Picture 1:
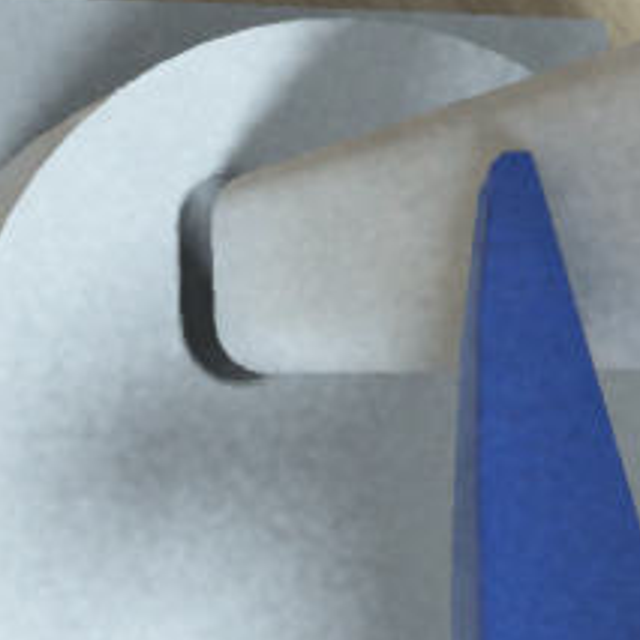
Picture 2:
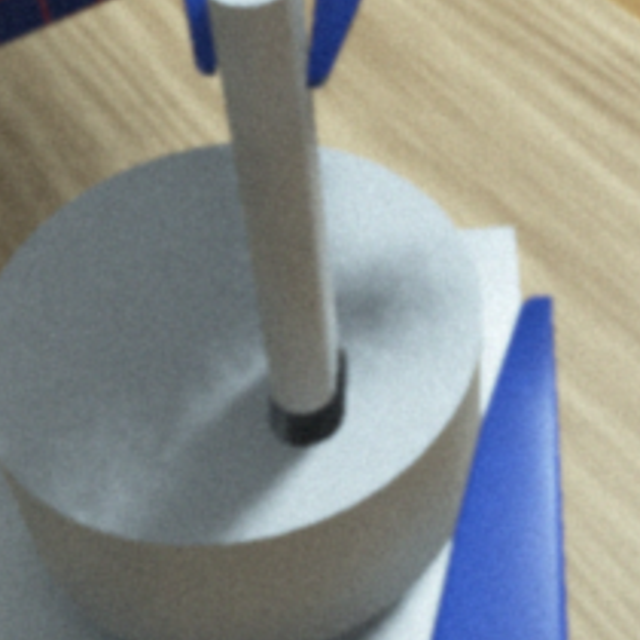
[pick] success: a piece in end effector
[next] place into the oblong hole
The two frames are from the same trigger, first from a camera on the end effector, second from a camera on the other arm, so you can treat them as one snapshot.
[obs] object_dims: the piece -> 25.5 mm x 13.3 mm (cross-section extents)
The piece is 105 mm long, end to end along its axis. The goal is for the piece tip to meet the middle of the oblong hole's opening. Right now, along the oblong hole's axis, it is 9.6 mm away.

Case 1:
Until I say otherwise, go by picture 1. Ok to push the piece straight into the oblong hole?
Yes. It's lined up and straight, so guide it straight in.
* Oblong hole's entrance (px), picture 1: (237, 275)
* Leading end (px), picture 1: (262, 271)
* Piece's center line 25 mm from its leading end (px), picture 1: (339, 257)
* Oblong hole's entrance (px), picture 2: (308, 389)
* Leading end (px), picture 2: (305, 362)
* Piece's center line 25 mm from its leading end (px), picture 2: (295, 286)
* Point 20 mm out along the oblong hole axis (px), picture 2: (301, 332)
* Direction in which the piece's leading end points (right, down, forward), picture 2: [-0.02, 0.73, 0.68]
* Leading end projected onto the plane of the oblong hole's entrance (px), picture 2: (308, 389)
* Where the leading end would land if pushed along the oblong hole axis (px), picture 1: (237, 275)

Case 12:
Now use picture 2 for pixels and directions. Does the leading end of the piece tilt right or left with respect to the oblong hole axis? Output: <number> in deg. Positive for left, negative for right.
0
